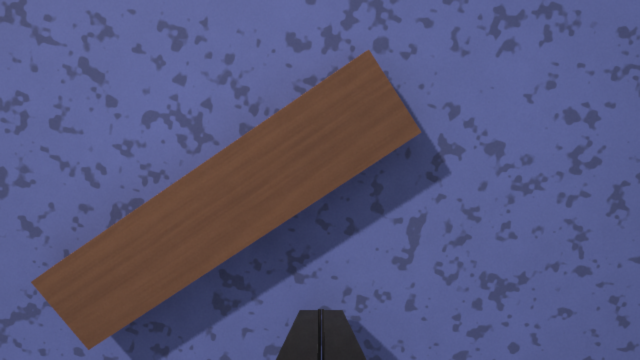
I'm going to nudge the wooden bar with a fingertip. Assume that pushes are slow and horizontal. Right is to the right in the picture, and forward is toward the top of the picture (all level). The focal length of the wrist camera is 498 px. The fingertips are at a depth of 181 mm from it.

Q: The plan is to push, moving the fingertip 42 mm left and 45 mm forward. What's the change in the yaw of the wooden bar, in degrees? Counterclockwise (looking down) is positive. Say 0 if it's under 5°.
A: -24

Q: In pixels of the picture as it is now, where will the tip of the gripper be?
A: (199, 197)

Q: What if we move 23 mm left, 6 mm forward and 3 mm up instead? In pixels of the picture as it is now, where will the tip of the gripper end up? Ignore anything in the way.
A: (257, 307)
